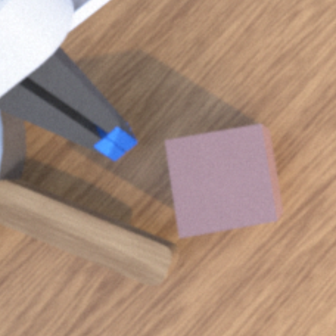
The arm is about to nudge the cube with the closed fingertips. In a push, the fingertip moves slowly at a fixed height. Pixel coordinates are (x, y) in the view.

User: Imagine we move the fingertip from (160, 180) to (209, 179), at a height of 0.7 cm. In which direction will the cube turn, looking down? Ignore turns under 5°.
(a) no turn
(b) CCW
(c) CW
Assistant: a

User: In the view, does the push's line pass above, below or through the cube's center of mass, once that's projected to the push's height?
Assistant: Through it

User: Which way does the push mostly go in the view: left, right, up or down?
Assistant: right
